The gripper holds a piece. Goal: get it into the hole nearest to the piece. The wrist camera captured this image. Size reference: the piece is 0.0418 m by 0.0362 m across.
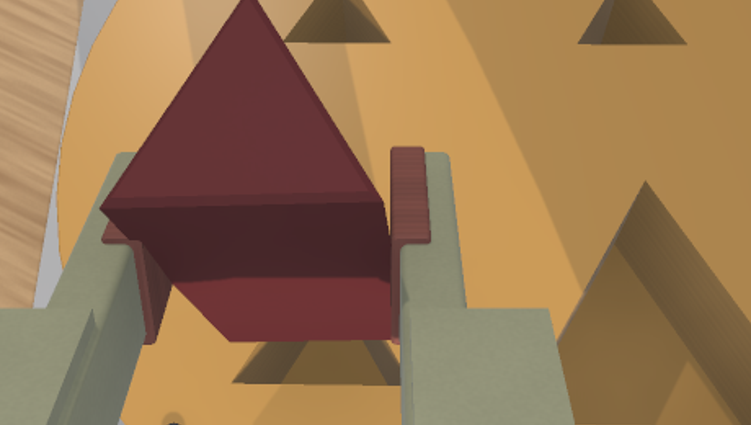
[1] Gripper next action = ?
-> Swing the piece's top 4° to the right and 5° away from the viewer, pivoting on its leading end. Shift the piece 1.3 mm to the left and 4.8 mm toward the viewer. Then guide it straight in.
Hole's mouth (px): [323, 334]
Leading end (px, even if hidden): [320, 291]
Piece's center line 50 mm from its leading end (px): [288, 225]
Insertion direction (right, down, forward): [0.02, 0.41, 0.91]
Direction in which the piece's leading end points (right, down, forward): [0.06, 0.32, 0.95]
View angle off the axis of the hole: 18°
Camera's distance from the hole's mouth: 25.9 cm
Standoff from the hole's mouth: 17.2 mm
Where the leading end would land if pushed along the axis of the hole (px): [325, 315]
